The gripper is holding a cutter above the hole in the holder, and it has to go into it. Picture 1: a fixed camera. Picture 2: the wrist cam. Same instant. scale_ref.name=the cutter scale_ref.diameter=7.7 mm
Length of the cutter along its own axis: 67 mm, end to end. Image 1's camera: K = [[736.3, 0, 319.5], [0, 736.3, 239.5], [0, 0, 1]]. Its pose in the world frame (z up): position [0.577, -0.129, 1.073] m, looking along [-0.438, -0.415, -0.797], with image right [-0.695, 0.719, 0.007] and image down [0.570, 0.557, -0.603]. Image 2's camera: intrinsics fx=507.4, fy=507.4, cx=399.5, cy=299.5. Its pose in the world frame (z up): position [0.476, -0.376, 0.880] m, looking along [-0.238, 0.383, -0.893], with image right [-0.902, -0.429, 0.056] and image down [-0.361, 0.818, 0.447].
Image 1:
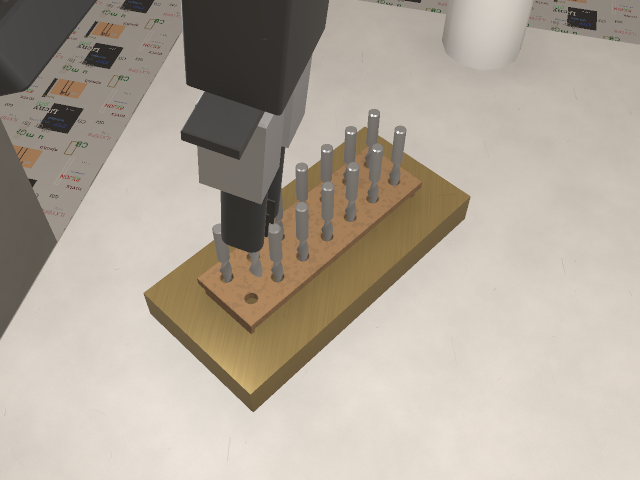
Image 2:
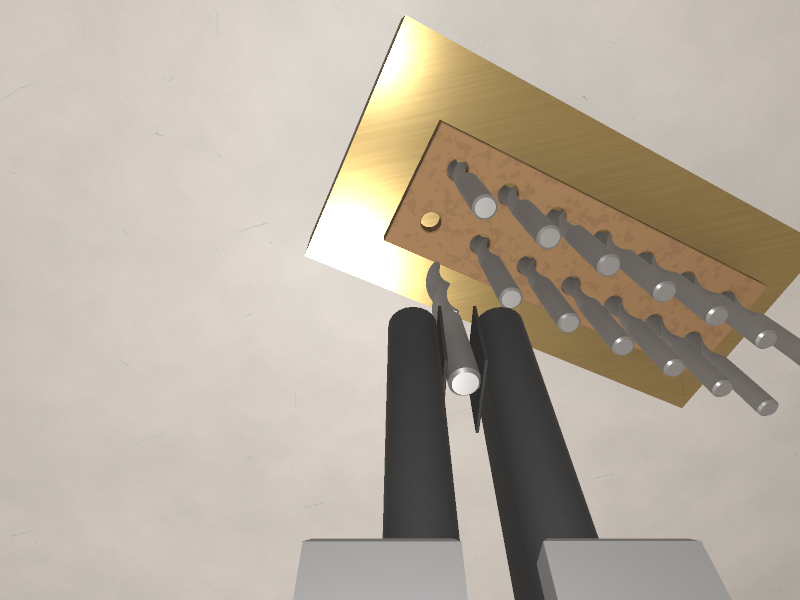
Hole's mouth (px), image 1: (251, 297)
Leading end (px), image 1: (256, 273)
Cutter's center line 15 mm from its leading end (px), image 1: (254, 258)
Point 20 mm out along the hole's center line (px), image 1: (248, 279)
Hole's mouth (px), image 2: (431, 222)
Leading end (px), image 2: (434, 271)
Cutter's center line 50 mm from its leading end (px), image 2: (454, 345)
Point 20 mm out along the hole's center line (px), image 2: (437, 239)
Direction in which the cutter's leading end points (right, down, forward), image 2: [-0.05, -0.43, 0.90]
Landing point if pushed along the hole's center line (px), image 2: (424, 238)
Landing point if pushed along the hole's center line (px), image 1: (259, 304)
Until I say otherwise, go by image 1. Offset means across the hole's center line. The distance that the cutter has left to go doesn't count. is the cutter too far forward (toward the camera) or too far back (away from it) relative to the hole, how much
too far forward, 5.3 mm
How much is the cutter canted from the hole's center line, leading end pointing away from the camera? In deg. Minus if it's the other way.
0.1
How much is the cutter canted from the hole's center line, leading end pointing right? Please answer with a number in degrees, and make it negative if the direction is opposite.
1.2
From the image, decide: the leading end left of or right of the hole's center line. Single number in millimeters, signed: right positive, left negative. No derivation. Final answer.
4.7
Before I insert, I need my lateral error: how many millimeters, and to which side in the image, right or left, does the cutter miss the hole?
4.7 mm, right
